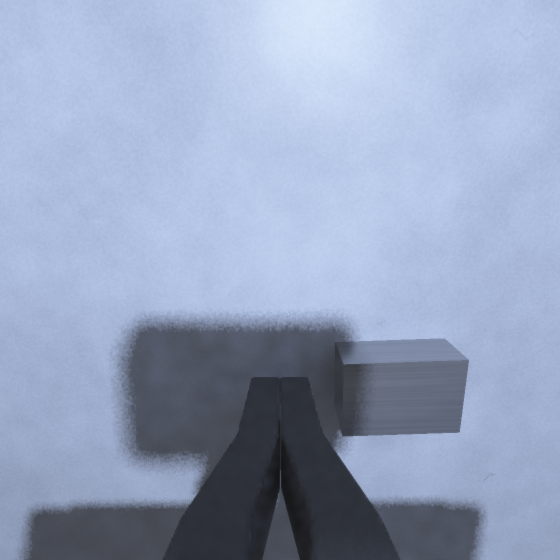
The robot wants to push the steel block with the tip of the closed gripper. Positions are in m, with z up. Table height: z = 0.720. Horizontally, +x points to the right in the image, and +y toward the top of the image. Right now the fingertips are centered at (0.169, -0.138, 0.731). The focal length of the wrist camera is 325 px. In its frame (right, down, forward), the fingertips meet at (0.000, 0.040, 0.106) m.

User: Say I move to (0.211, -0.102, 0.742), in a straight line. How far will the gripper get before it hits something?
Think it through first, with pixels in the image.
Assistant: Path of the gripper's tip: (279, 404) to (440, 309)
Height above the table: 0.011 m to 0.022 m
After 0.015 m, a finger hits the steel block at (344, 364).
Answer: About 0.015 m

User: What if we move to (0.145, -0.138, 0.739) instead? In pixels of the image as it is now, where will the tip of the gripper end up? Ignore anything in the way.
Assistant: (200, 420)

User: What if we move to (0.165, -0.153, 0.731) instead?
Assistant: (268, 441)
